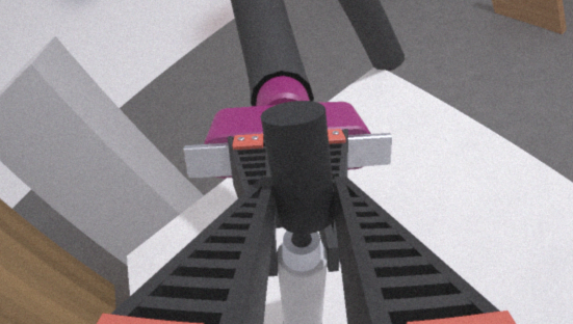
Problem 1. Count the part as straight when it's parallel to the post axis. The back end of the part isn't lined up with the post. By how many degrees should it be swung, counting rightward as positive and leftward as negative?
+6°

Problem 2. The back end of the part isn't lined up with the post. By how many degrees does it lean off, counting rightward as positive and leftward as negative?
-6°

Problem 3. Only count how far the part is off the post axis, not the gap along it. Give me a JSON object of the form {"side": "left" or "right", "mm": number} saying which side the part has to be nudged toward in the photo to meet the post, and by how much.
{"side": "left", "mm": 2}

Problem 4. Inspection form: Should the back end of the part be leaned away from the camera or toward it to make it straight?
The back end should be leaned 16° toward the camera.

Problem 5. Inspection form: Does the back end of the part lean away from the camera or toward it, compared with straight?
The back end leans 16° away from the camera.
